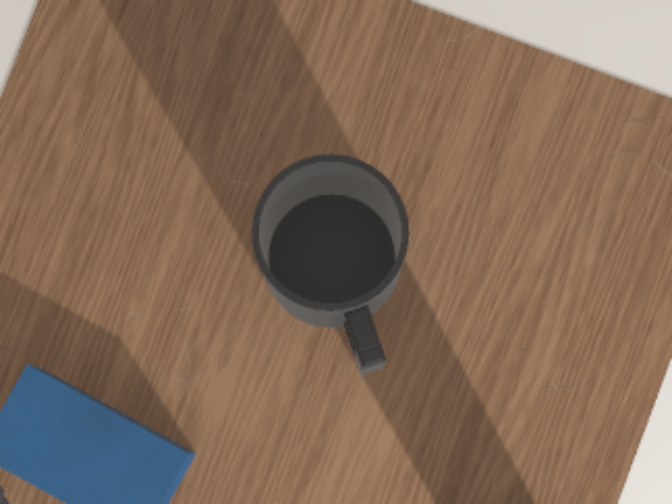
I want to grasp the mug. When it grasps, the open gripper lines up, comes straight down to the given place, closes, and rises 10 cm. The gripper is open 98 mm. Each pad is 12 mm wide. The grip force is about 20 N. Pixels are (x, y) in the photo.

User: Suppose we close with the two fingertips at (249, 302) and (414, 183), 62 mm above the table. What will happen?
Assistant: It's held firmly, and lifts cleanly.
